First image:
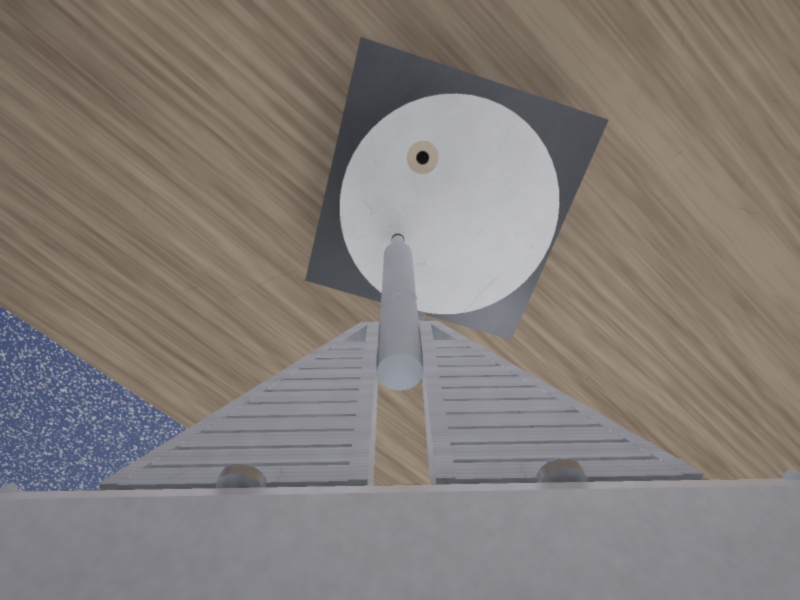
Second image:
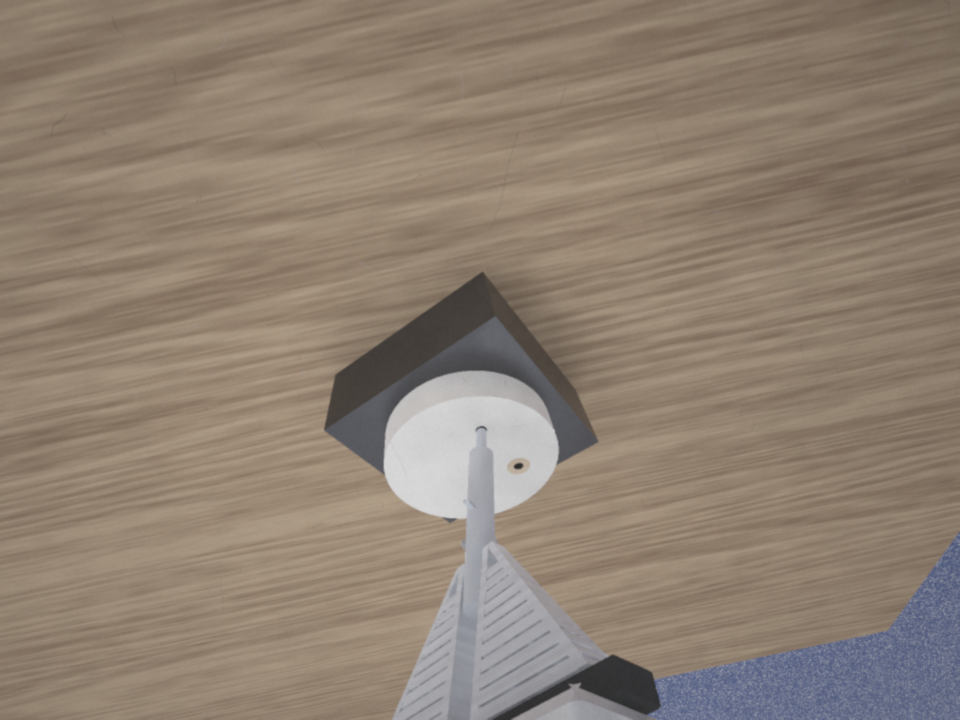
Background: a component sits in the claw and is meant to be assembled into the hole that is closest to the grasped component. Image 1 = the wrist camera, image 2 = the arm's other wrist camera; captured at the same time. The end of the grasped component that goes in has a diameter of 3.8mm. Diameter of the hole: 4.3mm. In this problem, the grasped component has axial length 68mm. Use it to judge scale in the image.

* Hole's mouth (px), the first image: (397, 239)
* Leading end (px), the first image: (397, 240)
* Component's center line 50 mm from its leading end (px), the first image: (399, 321)
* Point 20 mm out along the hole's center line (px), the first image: (395, 256)
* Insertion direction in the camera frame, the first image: [0.03, -0.36, 0.93]
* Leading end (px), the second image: (481, 431)
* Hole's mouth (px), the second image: (481, 430)
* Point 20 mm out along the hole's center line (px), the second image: (488, 470)
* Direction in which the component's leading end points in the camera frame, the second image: [0.01, -0.54, 0.84]
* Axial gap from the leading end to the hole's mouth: 0.8 mm
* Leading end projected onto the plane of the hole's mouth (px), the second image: (481, 430)
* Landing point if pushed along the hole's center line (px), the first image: (397, 239)

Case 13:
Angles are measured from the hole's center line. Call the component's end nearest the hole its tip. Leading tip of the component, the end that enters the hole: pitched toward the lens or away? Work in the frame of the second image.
Away

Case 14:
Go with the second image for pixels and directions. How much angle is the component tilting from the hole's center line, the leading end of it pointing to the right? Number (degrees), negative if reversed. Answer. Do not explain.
7
